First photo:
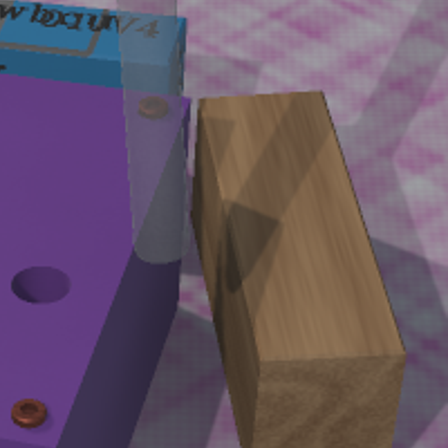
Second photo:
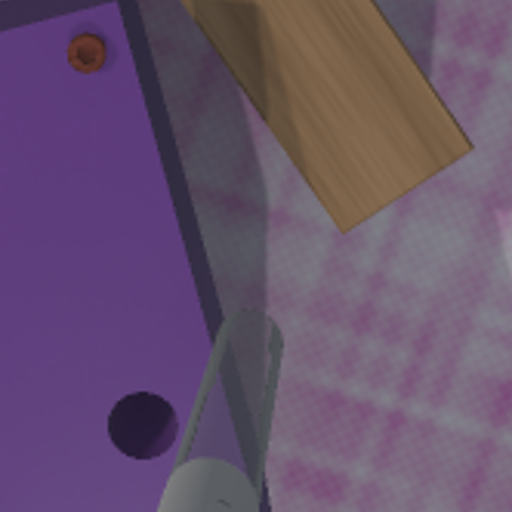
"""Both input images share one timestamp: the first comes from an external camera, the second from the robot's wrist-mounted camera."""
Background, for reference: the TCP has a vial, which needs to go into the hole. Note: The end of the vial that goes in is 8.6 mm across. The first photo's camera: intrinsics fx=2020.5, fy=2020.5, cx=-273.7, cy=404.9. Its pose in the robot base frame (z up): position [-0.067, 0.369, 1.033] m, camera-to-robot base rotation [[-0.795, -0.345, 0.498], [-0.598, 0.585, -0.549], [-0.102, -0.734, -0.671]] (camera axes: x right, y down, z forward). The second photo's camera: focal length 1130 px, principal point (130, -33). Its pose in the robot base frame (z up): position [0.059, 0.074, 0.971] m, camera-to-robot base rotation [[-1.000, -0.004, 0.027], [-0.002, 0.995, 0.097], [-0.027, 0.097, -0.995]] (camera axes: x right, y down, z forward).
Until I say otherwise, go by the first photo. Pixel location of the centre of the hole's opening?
(41, 284)

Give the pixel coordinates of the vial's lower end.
(161, 251)

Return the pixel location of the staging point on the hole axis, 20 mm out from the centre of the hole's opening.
(41, 183)

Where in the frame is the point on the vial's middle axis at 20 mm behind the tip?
(154, 137)

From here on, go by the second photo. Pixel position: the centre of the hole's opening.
(143, 425)

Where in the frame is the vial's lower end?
(250, 340)

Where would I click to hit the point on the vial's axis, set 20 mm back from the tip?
(236, 397)

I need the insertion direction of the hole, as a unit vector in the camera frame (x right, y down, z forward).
[0.03, -0.10, 0.99]

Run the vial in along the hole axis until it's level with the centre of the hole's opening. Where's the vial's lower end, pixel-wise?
(248, 330)

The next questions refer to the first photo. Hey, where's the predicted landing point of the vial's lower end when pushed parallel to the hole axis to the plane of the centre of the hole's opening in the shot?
(161, 265)

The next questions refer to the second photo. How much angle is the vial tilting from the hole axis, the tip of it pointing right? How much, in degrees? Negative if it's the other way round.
+9

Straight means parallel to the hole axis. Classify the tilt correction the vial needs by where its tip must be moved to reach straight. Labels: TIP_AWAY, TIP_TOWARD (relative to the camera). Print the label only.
TIP_TOWARD

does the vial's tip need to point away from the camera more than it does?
no

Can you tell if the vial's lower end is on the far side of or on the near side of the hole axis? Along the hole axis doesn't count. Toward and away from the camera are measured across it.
near side

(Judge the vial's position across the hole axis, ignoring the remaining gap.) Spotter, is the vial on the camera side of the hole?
Yes

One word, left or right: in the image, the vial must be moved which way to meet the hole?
left

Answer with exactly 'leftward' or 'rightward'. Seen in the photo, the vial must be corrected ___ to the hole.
leftward
